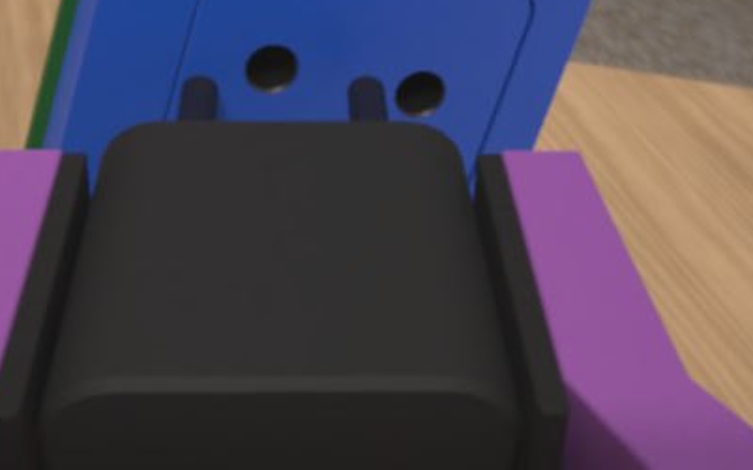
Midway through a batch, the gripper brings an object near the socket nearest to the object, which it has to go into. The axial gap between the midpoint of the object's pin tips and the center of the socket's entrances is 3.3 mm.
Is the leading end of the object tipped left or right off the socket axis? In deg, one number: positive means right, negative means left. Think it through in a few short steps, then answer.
Leading end at [283, 89]
30 mm back along its center line: [281, 274]
If it were straight, that would be at [338, 252]
The difference has a component of 61.1 px left
At about 11.06 px/mm, that's 61.1 / 11.06 = 5.5 mm
Its tail end leans asin(5.5 / 30) = 11° that way, so its leading end points right
Answer: 11
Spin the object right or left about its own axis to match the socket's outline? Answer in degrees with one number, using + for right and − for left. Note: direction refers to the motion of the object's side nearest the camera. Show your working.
Across its leading end, its midline runs from [181, 88] to [383, 89]
Matched to the socket, that would run from [185, 65] to [378, 112]
So it's rolled about 16° left
Answer: 16
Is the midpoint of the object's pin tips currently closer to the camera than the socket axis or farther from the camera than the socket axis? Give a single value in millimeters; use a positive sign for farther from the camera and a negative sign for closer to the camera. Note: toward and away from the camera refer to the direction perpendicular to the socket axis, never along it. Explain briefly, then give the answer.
Leading end at [283, 89], socket at [347, 82]
Gap along the axis ≈ 3.3 mm
Pushed straight in, it lands at [278, 75]
Its miss has a component of 31.9 px closer to the camera
Scale that way ≈ 7.29 px/mm
Offset = 31.9 / 7.29 = 4.4 mm
Answer: -4.4
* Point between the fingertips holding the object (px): [282, 204]
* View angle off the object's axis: 34 degrees
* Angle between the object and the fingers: 0 degrees
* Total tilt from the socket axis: 11 degrees
